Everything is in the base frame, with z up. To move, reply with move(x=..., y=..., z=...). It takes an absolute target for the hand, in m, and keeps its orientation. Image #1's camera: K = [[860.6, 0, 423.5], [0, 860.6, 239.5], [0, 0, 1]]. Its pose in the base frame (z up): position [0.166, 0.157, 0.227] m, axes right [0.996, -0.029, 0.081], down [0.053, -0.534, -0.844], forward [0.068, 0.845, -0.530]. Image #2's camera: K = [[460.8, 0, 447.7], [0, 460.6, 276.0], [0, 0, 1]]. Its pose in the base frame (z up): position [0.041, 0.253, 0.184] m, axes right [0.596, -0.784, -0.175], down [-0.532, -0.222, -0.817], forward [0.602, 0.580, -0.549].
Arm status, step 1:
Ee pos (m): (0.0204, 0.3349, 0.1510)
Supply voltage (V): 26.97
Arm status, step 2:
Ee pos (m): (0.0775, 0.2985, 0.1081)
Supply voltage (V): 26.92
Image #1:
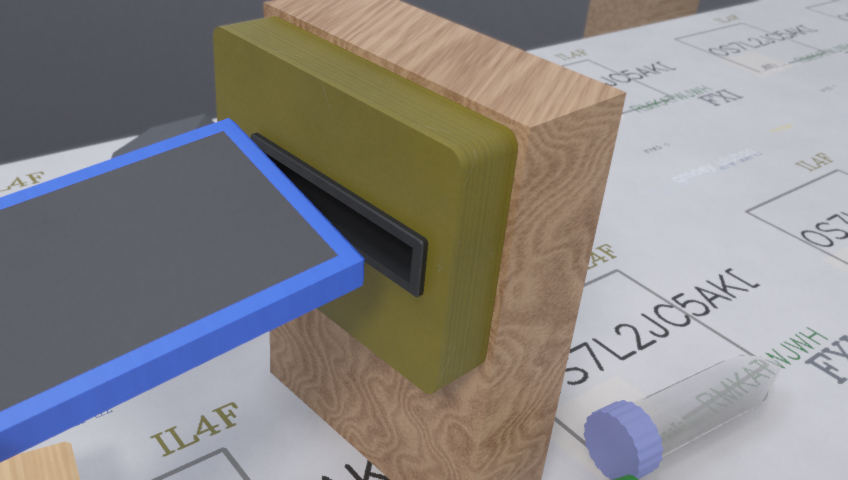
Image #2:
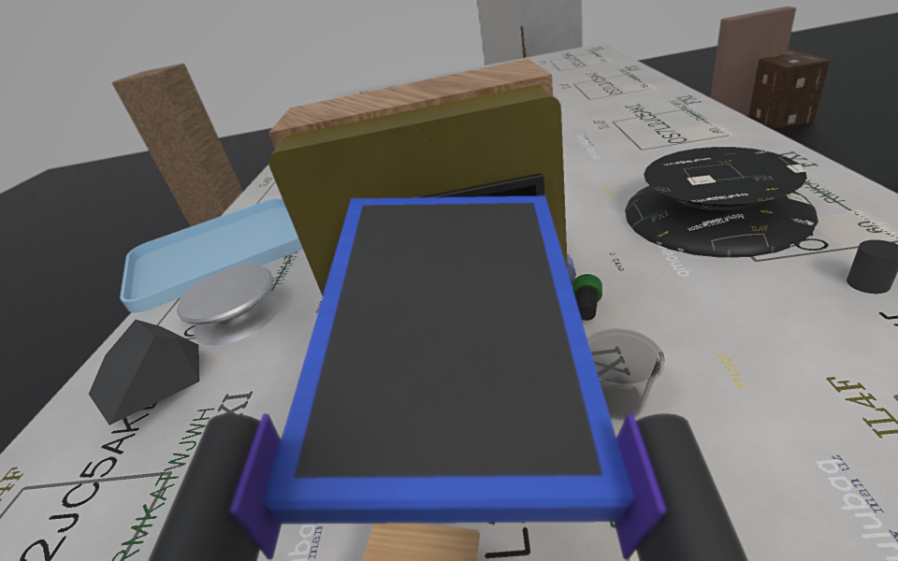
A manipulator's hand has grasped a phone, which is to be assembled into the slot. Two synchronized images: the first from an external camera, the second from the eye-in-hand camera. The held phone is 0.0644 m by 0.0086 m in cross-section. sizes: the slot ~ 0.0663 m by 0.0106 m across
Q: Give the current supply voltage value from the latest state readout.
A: 26.92 V
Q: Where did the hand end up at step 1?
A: (0.0204, 0.3349, 0.1510)
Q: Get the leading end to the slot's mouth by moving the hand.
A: move(x=0.0854, y=0.3063, z=0.0995)
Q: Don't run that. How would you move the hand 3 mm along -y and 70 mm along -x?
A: move(x=0.0075, y=0.2955, z=0.1081)
